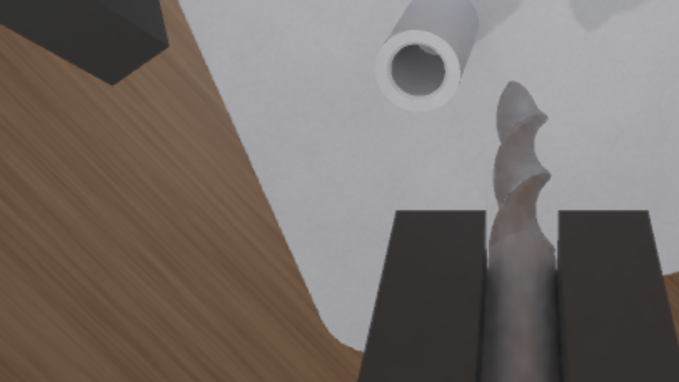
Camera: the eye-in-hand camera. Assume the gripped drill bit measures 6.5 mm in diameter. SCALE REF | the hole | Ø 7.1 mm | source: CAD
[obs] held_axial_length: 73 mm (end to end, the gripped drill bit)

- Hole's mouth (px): (417, 71)
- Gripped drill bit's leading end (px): (522, 101)
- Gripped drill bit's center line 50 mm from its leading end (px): (522, 318)
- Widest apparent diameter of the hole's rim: 55 px
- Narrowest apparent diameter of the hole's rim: 51 px
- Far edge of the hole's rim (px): (409, 95)
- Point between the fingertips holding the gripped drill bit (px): (522, 266)
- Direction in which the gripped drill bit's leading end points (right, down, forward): [0.00, -0.34, 0.94]
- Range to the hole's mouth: 14.5 cm

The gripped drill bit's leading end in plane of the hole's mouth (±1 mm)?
Yes
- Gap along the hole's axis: 0.4 mm
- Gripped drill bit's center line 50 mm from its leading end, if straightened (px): (481, 298)
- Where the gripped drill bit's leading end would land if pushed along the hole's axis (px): (522, 100)

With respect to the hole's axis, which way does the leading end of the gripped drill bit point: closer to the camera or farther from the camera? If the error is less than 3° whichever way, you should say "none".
none

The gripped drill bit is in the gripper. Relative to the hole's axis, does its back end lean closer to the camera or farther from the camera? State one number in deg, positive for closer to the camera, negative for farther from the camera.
-1

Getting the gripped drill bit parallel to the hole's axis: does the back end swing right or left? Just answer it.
Left

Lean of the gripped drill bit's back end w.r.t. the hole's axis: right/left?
Right
